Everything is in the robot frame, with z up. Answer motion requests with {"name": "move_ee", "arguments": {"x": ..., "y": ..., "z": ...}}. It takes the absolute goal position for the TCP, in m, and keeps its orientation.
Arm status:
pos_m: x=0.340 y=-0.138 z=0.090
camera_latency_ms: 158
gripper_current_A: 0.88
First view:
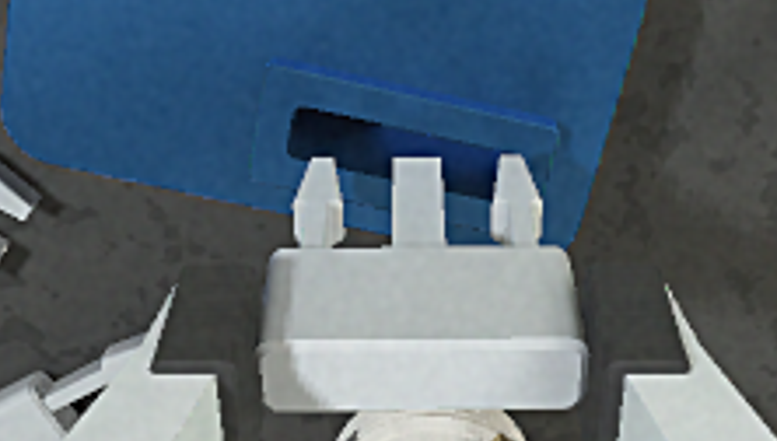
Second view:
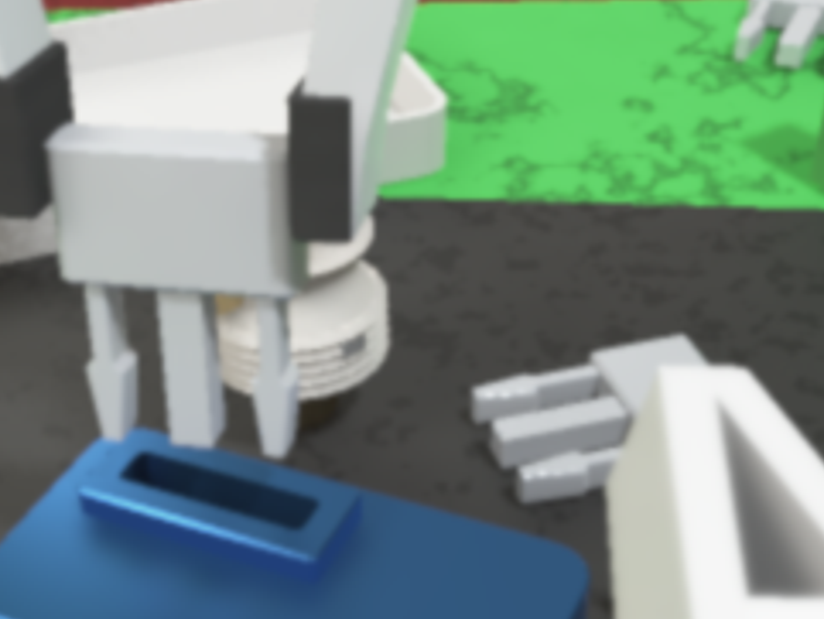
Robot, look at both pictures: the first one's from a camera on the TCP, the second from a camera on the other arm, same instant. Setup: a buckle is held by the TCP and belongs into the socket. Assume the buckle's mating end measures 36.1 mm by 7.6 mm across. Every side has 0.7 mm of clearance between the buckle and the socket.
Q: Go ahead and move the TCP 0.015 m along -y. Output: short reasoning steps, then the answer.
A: Now at x=0.340 y=-0.138 z=0.090
Move by x=0.000 y=-0.015 z=0.000
x: 0.340 + 0.000 = 0.340
y: -0.138 - 0.015 = -0.153
z: 0.090 + 0.000 = 0.090
Final answer: {"name": "move_ee", "arguments": {"x": 0.340, "y": -0.153, "z": 0.090}}
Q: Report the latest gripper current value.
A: 0.88 A
